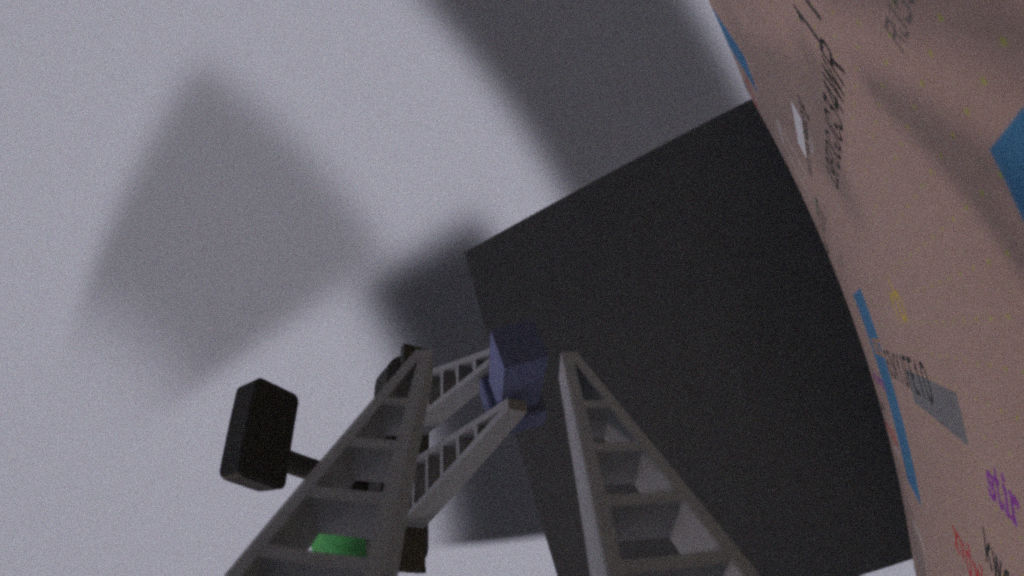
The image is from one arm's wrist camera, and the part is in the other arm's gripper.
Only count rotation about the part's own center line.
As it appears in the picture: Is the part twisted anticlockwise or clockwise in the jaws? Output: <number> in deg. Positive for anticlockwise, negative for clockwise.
+15
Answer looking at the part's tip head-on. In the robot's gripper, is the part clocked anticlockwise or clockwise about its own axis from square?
anticlockwise
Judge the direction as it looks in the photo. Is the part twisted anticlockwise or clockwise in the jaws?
anticlockwise
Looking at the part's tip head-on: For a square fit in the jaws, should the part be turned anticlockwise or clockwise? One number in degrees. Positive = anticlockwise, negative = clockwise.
-15
